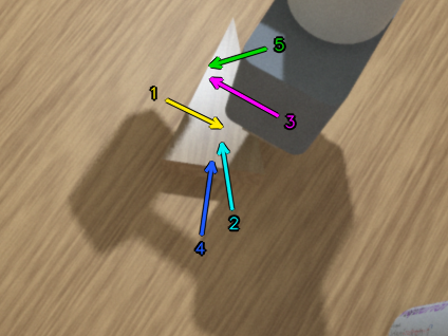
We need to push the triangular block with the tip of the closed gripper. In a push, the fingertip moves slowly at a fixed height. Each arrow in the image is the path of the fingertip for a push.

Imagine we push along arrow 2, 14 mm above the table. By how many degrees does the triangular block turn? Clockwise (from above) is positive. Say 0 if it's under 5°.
0
